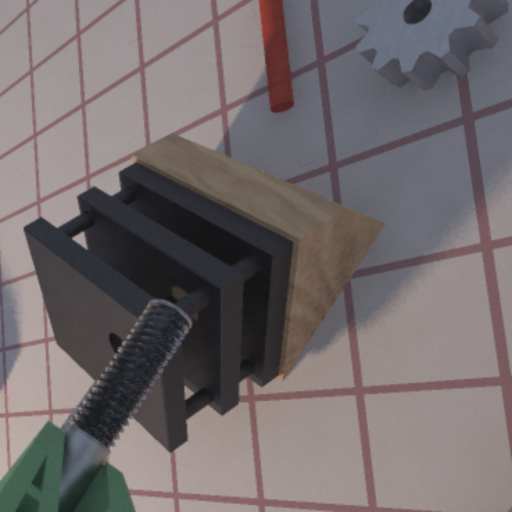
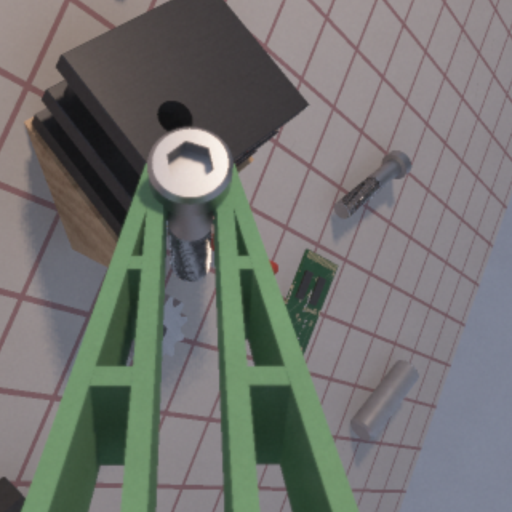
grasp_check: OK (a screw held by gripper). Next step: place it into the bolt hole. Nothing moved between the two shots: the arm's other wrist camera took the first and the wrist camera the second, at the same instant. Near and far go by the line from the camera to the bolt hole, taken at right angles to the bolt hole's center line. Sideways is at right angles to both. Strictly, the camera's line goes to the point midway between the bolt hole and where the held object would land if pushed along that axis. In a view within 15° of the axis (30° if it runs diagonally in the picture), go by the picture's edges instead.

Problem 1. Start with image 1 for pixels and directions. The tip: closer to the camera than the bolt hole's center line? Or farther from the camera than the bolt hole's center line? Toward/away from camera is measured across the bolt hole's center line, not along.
closer
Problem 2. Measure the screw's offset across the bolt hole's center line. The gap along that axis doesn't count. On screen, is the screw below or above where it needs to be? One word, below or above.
above
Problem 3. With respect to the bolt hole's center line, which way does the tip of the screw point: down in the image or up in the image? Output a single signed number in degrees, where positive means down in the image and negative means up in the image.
-22
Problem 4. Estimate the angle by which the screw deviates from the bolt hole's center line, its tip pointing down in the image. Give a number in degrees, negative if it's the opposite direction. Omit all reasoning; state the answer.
-22
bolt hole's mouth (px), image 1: [121, 349]
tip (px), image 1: [171, 313]
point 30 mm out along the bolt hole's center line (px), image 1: [30, 409]
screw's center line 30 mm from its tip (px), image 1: [89, 437]
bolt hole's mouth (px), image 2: [175, 117]
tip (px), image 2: [190, 264]
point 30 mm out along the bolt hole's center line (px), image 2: [219, 62]
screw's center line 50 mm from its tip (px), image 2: [190, 181]
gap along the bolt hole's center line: 2.9 mm
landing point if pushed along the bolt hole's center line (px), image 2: [185, 267]
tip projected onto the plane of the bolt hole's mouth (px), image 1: [182, 305]
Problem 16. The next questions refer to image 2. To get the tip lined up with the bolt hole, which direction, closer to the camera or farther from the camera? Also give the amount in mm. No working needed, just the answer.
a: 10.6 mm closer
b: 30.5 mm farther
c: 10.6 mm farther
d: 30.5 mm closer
b
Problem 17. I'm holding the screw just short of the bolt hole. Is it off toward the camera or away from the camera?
It's off toward the camera.
